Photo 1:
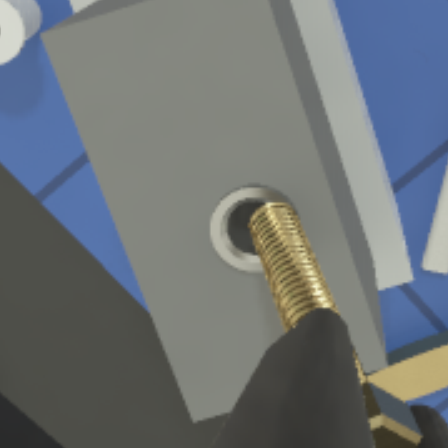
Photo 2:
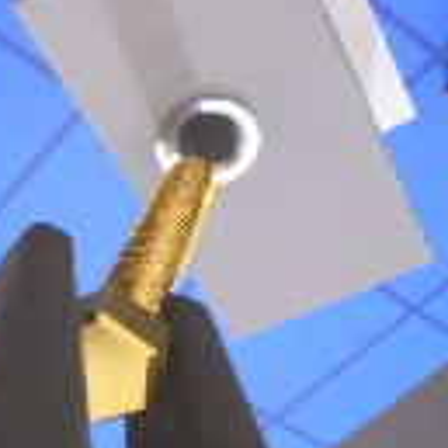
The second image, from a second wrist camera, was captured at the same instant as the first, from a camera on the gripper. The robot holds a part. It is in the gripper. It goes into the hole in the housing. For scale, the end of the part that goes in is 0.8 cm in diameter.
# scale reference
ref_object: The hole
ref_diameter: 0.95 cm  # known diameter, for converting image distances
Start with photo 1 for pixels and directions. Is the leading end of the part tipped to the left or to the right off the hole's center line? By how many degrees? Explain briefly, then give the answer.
Leading end at [273, 221]
20 mm back along its center line: [303, 301]
If it were straight, that would be at [266, 271]
The difference has a component of 42.3 px to the right
At about 7.17 px/mm, that's 42.3 / 7.17 = 5.9 mm
Its rear end leans asin(5.9 / 20) = 17° that way, so its leading end points to the left
Final answer: 17 degrees left
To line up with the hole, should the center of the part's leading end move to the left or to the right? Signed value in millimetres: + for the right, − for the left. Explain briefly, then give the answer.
Leading end at [273, 221], hole at [255, 230]
Gap along the axis ≈ 4.1 mm
Pushed straight in, it lands at [274, 212]
Its miss has a component of 16.2 px to the right
Scale that way ≈ 6.17 px/mm
Offset = 16.2 / 6.17 = 2.6 mm
Final answer: -2.6
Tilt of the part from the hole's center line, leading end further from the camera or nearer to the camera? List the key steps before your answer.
Leading end at [273, 221]
20 mm back along its center line: [303, 301]
If it were straight, that would be at [266, 271]
The difference has a component of 27.4 px further from the camera
At about 6.62 px/mm, that's 27.4 / 6.62 = 4.1 mm
Its rear end leans asin(4.1 / 20) = 12° that way, so its leading end points nearer to the camera
Final answer: Nearer
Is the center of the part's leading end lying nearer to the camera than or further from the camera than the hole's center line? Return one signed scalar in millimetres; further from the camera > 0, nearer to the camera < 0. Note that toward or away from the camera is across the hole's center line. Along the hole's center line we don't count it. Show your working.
Photo 1: leading end at [273, 221], hole at [255, 230]
Photo 2: leading end at [192, 181], hole at [207, 143]
Let g be the gap along the axis, d the offset away from photo 1's camera, and s the offset to the right in photo 1
s ≈ 2.6 mm
In photo 1 it looks -1.8 mm out along the axis: 0.36 g + 0.93 d - 0.02 s = -1.8
In photo 2 it looks 4.8 mm out along the axis: 0.57 g - 0.81 d - 0.15 s = 4.8
Solving: g = 4.2 mm, d = -3.5 mm
Final answer: -3.5
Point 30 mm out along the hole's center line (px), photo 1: [240, 310]
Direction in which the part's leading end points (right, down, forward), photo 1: [-0.27, -0.50, 0.82]
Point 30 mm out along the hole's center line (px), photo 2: [234, 281]
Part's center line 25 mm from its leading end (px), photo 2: [151, 261]
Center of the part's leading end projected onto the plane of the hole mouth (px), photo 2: [189, 165]
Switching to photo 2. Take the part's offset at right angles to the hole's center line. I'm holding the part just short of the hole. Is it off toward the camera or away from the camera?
It's off away from the camera.
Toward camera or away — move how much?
3.1 mm toward the camera.
